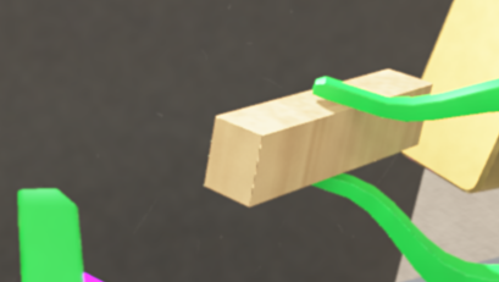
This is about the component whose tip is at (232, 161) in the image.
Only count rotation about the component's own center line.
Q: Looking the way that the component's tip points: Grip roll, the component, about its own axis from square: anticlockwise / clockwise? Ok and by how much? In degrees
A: 10° clockwise
